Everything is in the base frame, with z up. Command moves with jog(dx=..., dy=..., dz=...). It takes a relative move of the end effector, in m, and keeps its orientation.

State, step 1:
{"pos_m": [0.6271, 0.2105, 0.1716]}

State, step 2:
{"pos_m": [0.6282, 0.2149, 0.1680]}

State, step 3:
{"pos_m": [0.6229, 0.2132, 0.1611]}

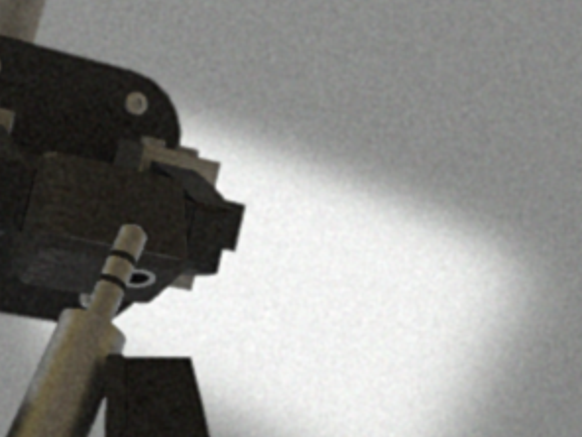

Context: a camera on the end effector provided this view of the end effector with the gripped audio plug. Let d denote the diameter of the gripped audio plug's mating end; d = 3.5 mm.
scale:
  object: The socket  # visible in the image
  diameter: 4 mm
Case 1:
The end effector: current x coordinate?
0.6229 m

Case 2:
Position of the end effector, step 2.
[0.6282, 0.2149, 0.1680]
